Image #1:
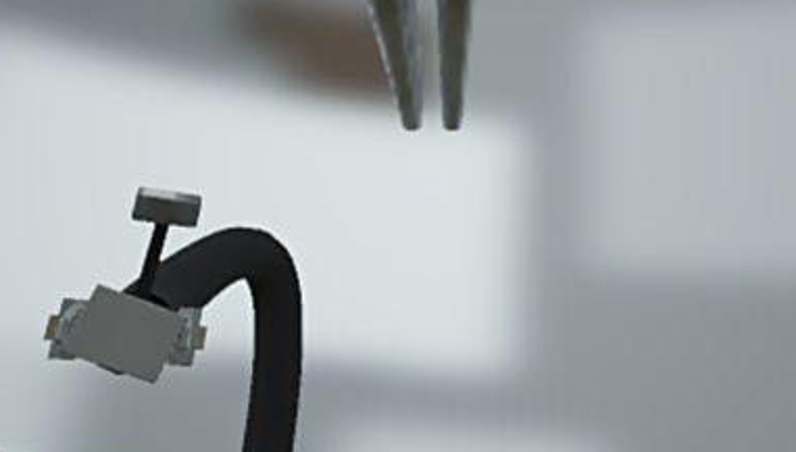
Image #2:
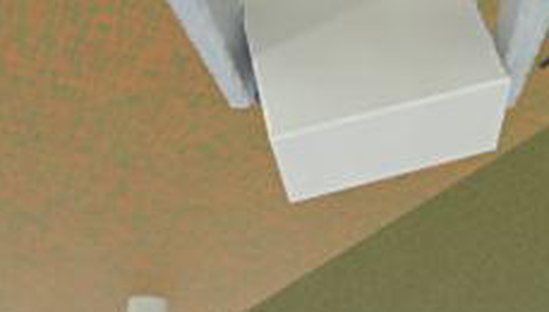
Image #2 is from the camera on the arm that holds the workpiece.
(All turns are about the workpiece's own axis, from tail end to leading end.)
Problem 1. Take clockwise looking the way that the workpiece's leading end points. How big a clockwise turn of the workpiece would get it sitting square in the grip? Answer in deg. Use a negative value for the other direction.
16
